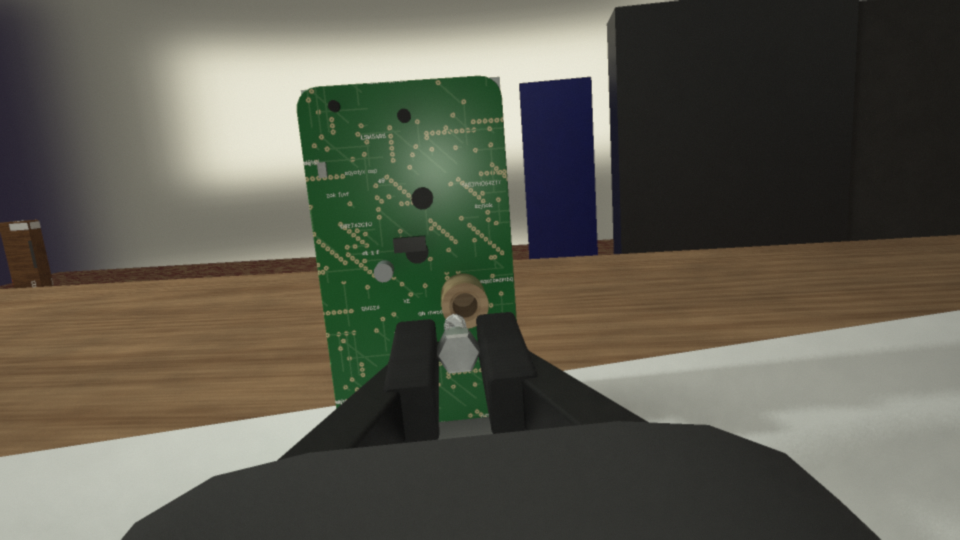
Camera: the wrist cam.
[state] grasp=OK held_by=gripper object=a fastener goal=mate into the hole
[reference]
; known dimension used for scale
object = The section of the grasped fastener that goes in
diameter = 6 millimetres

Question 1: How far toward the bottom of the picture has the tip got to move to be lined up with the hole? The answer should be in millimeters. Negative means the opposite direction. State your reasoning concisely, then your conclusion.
Tip at (455, 324), hole at (465, 306)
Gap along the axis ≈ 9.3 mm
Pushed straight in, it lands at (454, 315)
Its miss has a component of 9.2 px toward the bottom of the picture
Scale that way ≈ 3.3 px/mm
Offset = 9.2 / 3.3 = 2.8 mm
Final answer: -2.8
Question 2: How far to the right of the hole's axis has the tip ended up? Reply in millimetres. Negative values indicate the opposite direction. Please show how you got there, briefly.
Tip at (455, 324), hole at (465, 306)
Gap along the axis ≈ 9.3 mm
Pushed straight in, it lands at (454, 315)
Its miss has a component of 11.3 px left
Scale that way ≈ 3.4 px/mm
Offset = 11.3 / 3.4 = 3.3 mm
Final answer: -3.3
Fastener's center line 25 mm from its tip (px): (458, 354)
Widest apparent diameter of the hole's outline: 25 px
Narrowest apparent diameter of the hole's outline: 24 px
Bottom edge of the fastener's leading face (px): (455, 334)
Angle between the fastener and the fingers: 5 deg
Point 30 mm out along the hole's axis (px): (471, 336)
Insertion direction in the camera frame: [-0.08, -0.18, 0.98]
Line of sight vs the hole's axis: 15 deg
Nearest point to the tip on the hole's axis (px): (467, 314)
